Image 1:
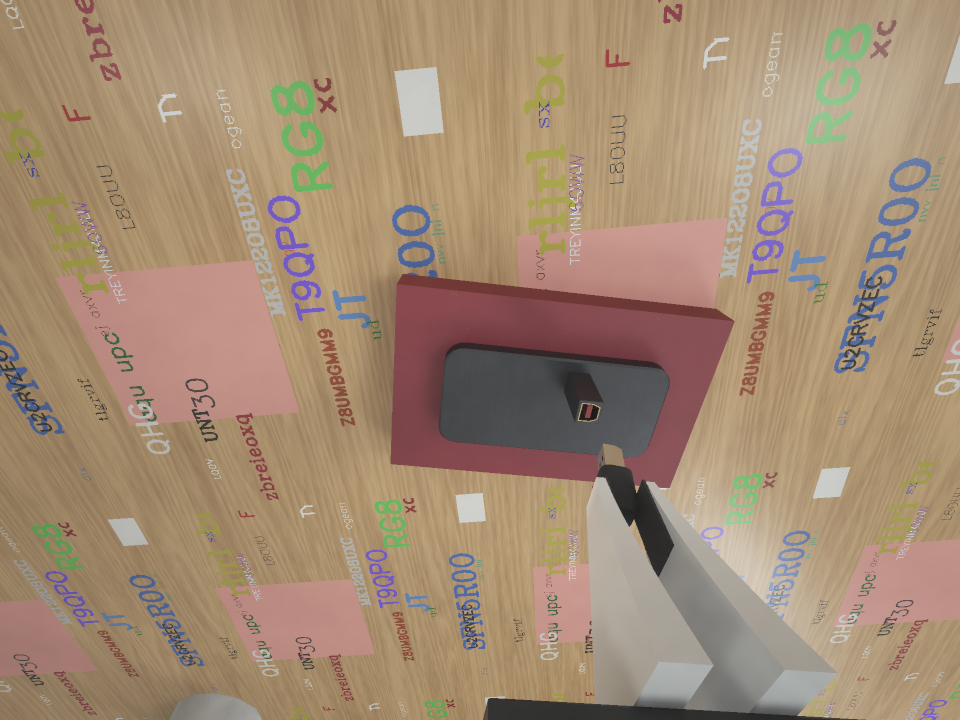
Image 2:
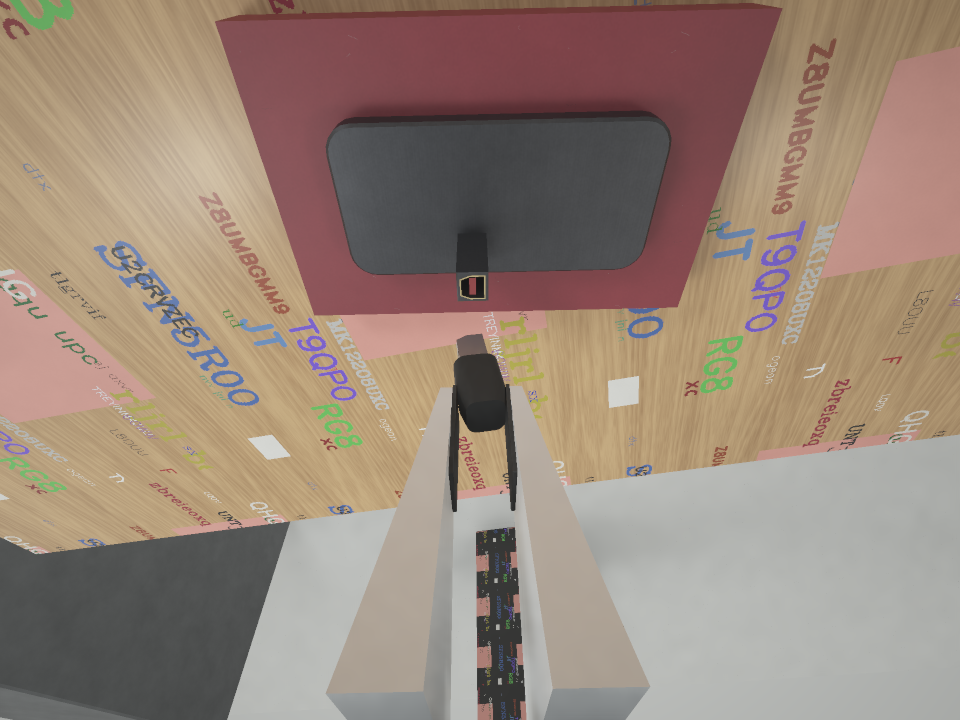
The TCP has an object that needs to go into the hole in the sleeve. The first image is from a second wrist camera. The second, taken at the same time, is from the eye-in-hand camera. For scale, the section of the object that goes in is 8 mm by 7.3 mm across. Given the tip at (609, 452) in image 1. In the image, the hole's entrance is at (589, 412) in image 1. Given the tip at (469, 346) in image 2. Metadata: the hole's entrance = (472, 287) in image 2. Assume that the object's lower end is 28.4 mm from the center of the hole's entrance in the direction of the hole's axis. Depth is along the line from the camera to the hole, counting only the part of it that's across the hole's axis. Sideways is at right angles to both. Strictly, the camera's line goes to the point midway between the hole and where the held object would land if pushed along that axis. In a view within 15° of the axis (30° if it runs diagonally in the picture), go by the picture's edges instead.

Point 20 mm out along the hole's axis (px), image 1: (601, 440)
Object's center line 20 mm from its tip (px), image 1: (615, 494)
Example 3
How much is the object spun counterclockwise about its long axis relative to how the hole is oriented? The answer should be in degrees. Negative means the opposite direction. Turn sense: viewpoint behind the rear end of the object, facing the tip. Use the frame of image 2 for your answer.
0
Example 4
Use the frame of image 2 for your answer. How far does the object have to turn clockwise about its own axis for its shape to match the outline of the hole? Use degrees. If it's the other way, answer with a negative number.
0
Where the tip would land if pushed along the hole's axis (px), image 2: (469, 289)
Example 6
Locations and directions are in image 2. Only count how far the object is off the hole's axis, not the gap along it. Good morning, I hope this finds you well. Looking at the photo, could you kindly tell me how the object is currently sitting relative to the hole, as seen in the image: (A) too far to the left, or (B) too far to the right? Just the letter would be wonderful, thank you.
A
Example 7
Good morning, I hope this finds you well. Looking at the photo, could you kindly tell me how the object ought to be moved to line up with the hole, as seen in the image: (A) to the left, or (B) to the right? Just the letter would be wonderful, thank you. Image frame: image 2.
B
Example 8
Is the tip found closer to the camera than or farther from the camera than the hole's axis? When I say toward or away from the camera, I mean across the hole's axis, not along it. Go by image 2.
Farther
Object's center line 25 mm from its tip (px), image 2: (483, 404)
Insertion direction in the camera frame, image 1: [-0.01, -0.44, 0.90]
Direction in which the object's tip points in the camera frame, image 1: [0.14, -0.53, 0.84]
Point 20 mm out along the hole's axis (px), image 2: (472, 325)
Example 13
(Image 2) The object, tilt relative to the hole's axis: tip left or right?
Left
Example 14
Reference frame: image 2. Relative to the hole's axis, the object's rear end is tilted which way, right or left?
Right
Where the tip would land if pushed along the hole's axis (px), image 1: (591, 411)
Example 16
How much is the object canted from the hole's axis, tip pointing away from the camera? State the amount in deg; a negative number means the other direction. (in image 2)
8
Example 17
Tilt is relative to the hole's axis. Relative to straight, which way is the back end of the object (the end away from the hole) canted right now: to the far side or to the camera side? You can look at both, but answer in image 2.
Camera side
